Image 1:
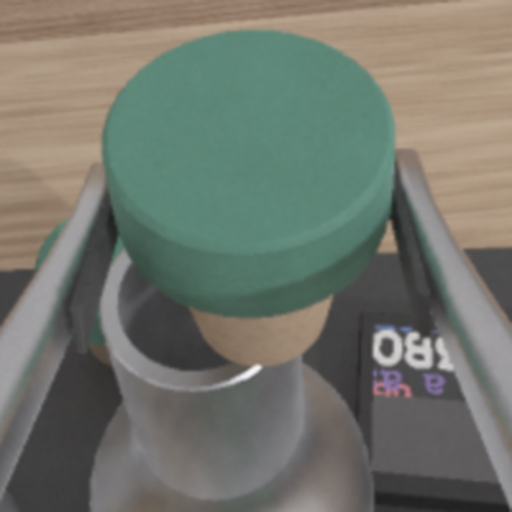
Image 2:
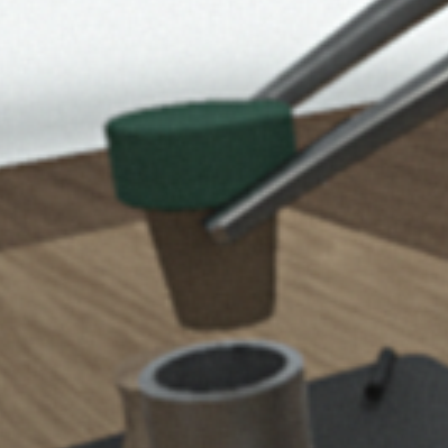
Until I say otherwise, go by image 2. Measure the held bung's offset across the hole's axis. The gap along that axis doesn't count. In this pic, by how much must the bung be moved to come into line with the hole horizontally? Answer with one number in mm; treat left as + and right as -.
+2.9 mm

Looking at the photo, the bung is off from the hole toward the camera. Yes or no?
No
